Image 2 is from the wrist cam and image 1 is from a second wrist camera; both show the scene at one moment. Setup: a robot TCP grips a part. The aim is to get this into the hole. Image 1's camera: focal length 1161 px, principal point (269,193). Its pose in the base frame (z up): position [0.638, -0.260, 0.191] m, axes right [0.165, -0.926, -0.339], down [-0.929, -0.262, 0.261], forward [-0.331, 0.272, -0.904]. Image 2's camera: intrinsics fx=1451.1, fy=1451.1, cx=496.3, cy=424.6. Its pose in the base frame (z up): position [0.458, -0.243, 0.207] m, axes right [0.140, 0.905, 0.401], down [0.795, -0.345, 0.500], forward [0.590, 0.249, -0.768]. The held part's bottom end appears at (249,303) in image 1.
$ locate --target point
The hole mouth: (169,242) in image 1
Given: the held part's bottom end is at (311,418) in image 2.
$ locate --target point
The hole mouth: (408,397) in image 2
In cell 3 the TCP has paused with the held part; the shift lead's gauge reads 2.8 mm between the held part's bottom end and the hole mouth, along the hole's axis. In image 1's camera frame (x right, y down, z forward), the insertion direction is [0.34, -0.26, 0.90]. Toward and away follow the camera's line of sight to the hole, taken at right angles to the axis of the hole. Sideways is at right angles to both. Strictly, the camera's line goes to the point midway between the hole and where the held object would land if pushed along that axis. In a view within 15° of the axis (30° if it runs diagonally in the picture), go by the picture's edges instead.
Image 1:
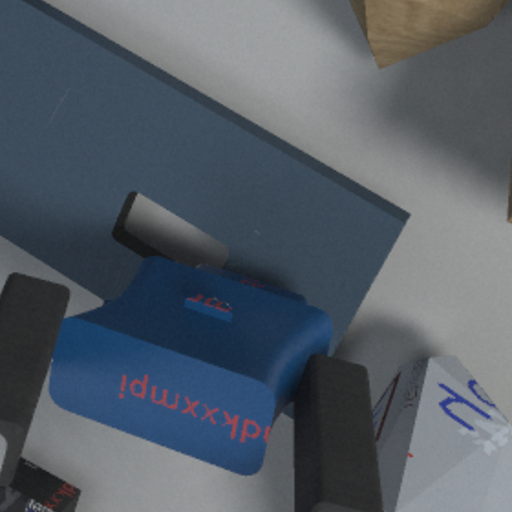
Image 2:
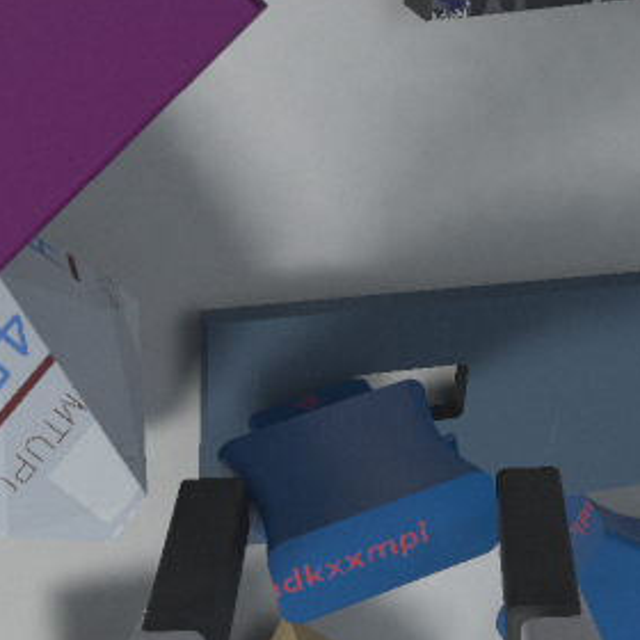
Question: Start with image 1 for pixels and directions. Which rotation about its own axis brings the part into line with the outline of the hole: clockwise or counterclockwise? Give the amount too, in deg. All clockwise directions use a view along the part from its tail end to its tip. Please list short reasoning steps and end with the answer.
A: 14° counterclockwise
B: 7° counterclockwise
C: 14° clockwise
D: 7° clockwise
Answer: Across its tip, its midline runs from (197,286) to (301,321)
Matched to the hole, that would run from (201,274) to (297,333)
So it's rolled about 14° counterclockwise
=> C

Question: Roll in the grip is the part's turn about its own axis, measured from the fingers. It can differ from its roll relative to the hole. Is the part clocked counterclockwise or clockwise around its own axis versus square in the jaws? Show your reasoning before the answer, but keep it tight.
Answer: Across its tip, its midline runs from (197,286) to (301,321)
Square in the fingers, that would run from (199,280) to (299,327)
So it's rolled about 7° counterclockwise
=> counterclockwise

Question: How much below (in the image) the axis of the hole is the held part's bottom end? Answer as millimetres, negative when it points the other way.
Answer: 6.7

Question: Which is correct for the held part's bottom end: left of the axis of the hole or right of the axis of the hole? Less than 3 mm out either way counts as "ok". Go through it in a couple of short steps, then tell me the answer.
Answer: Tip at (249,303), hole at (169,242)
Gap along the axis ≈ 2.8 mm
Pushed straight in, it lands at (255,297)
Its miss has a component of 86.6 px right
Scale that way ≈ 6.44 px/mm
Offset = 86.6 / 6.44 = 13.4 mm
=> right
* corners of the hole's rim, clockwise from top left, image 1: (130,187), (231,249), (208,297), (109,236)
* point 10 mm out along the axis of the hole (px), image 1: (139,264)
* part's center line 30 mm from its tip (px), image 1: (160,393)
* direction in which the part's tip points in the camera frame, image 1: [0.33, -0.27, 0.90]
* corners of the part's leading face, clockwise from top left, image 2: (248,415), (362,376), (372,422), (261,461)
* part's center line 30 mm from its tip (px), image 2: (386,544)
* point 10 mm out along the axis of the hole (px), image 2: (435,433)
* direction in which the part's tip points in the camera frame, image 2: [-0.39, -0.50, 0.77]
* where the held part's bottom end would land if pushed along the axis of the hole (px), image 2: (305,408)

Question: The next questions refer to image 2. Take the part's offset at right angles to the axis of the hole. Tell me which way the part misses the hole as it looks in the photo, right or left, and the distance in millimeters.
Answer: Left, 12.6 millimeters

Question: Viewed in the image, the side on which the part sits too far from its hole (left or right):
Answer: Left
